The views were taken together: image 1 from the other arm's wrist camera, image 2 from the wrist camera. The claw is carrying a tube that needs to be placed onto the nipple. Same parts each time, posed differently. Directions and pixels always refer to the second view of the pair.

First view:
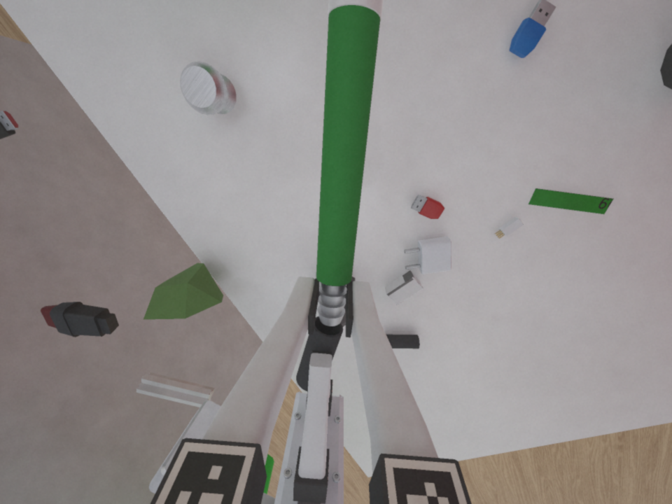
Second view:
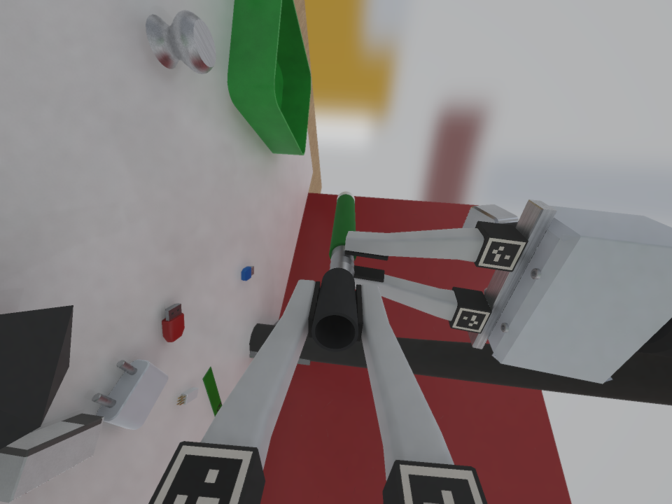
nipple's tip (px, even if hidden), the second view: (341, 278)
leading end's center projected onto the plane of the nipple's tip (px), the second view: (338, 276)

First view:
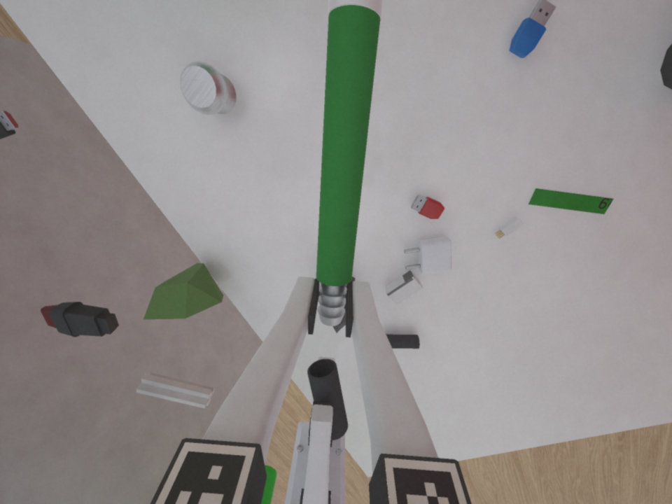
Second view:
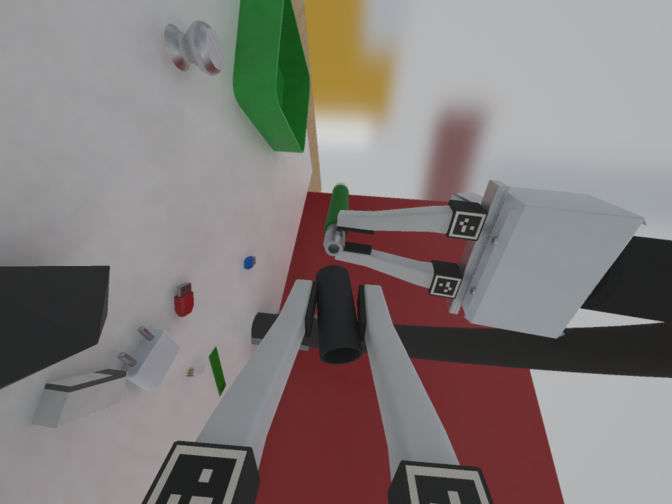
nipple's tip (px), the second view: (333, 248)
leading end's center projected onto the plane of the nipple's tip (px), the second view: (335, 245)

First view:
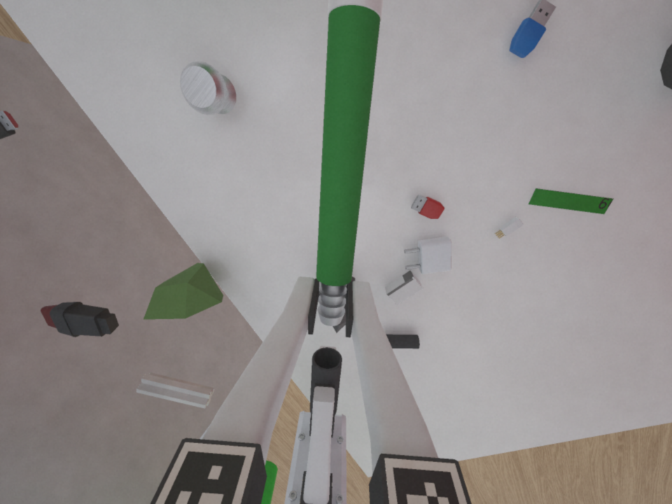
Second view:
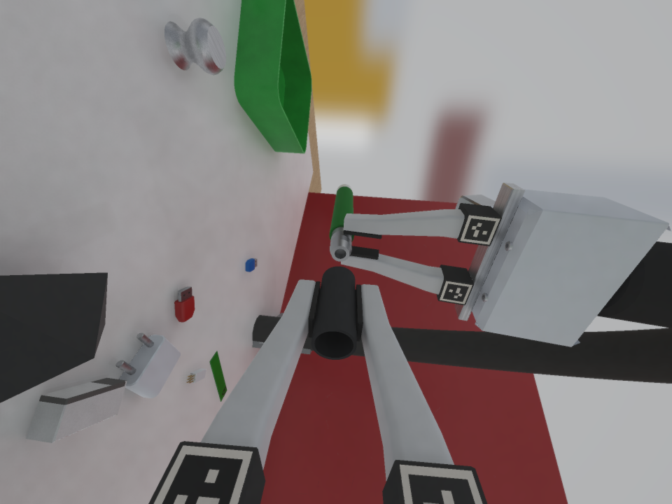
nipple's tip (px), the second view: (340, 253)
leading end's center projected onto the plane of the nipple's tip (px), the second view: (340, 253)

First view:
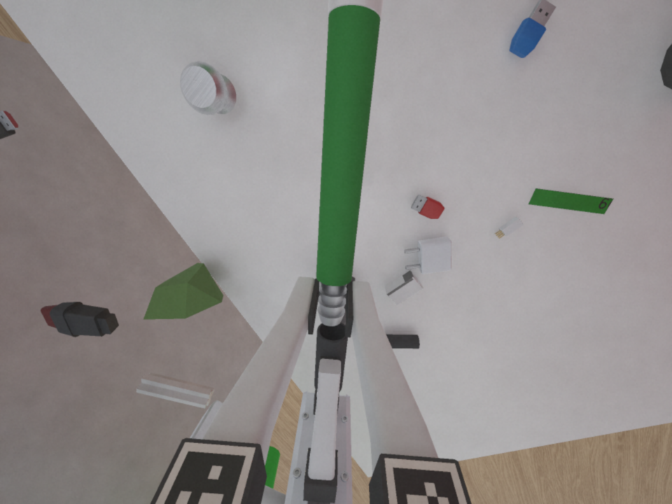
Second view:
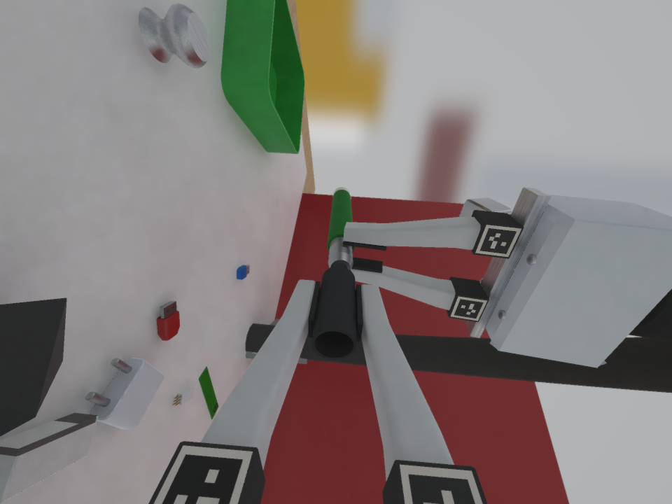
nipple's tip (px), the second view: (340, 268)
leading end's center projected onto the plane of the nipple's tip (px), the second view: (338, 271)

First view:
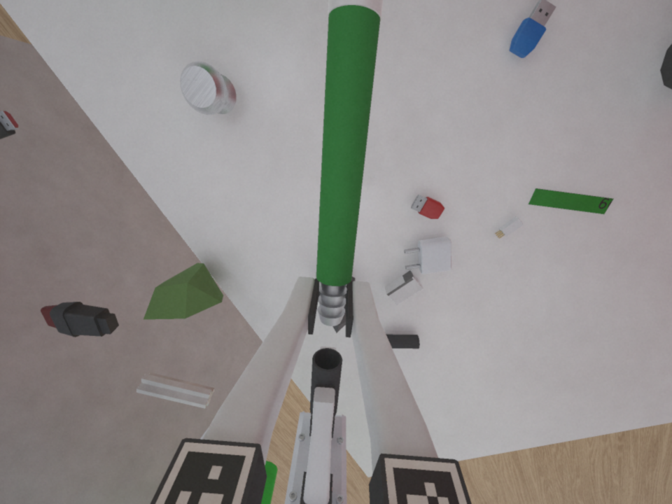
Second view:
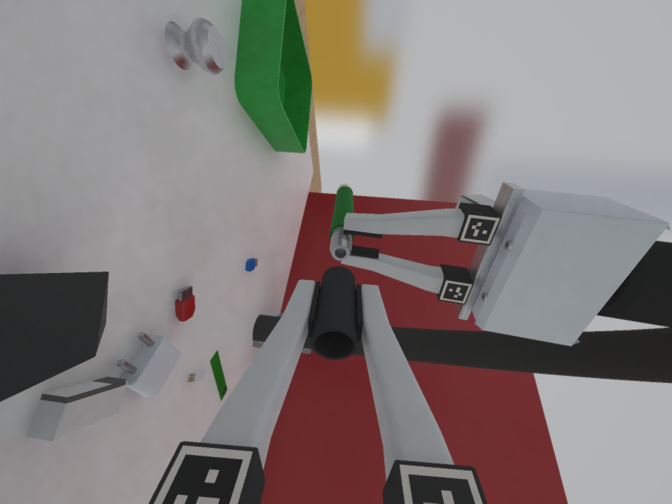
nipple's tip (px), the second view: (340, 253)
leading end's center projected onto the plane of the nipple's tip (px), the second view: (340, 253)
